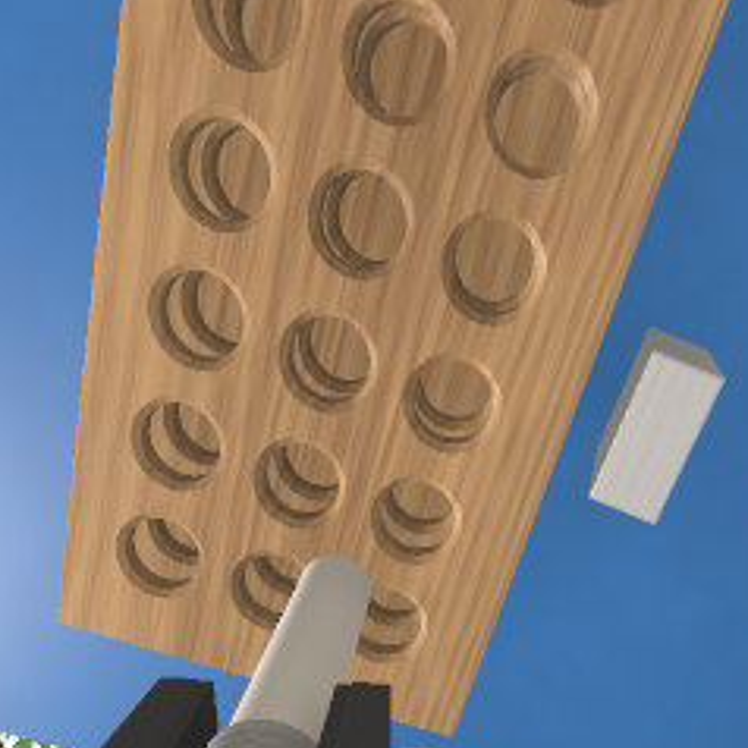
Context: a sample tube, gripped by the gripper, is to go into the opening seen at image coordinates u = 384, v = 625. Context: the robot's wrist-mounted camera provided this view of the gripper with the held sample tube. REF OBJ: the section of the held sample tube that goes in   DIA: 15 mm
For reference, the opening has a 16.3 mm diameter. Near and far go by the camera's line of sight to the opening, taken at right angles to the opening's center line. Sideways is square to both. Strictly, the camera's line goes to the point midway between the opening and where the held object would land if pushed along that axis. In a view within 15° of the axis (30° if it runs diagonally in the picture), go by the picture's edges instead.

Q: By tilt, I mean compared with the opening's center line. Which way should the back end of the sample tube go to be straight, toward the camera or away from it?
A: Away from the camera, by 2°.
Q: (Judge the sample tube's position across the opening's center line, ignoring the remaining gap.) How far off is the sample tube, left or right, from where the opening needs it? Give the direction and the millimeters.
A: 12.6 mm left
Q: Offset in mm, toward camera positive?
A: 8.2 mm
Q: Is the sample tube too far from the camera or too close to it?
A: Too close to the camera, by 8.2 mm.
